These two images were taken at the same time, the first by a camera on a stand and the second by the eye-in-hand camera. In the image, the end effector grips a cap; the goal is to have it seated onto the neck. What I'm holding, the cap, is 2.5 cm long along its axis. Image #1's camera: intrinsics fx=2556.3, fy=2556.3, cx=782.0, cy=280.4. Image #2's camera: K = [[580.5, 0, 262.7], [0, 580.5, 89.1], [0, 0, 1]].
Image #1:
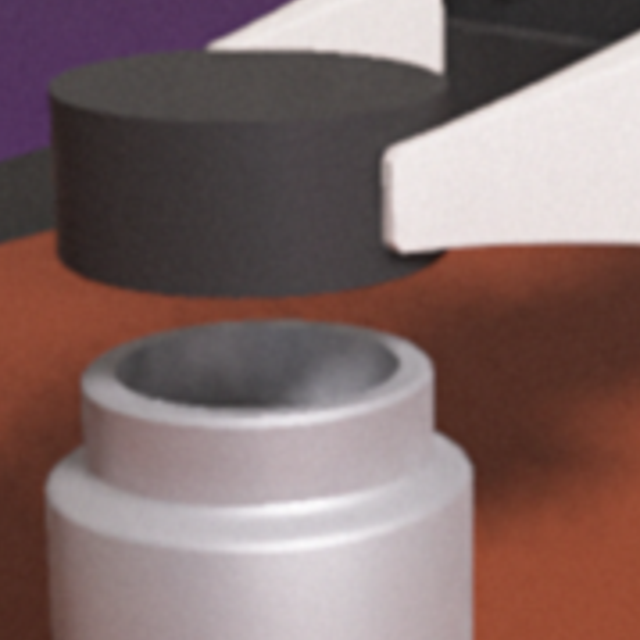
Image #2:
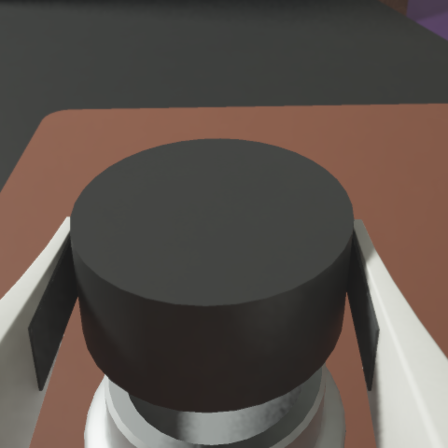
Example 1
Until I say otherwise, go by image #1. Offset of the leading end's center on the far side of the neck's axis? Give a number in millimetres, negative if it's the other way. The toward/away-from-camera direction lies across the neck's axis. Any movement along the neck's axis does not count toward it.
-0.2
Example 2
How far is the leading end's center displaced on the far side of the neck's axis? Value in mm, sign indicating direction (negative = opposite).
-0.2
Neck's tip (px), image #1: (258, 366)
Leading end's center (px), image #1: (255, 247)
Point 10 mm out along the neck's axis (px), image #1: (256, 303)
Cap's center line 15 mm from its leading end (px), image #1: (253, 150)
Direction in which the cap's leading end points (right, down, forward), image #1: [-0.03, 0.96, 0.26]
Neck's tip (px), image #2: (216, 358)
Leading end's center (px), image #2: (215, 298)
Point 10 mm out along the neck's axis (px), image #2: (216, 327)
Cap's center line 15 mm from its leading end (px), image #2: (214, 244)
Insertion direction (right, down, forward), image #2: [-0.03, 0.92, 0.40]
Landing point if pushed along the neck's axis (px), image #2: (216, 358)
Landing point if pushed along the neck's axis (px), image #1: (259, 366)
